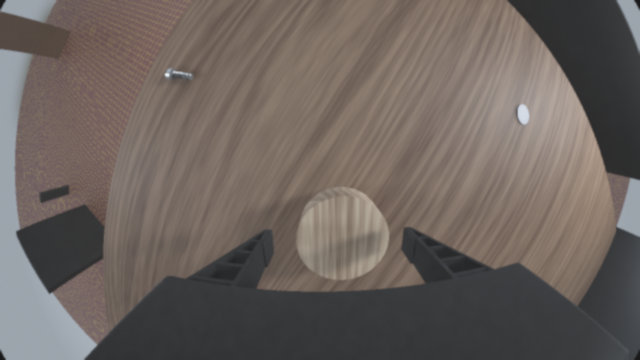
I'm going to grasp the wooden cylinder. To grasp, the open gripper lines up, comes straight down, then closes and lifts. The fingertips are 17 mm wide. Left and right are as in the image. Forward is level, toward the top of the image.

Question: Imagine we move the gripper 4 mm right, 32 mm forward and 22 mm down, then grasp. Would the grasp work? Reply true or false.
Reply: false
